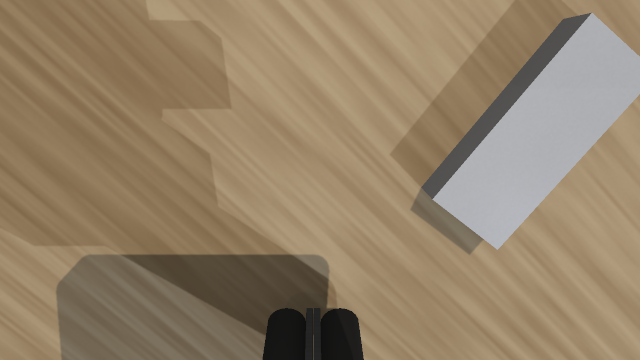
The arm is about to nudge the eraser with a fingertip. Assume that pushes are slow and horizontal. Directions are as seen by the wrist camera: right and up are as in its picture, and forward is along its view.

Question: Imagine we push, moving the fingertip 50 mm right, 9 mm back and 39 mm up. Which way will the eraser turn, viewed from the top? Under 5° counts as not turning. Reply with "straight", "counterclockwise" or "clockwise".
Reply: counterclockwise

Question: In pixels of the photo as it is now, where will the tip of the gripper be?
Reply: (510, 190)

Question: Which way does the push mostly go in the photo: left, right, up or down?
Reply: right
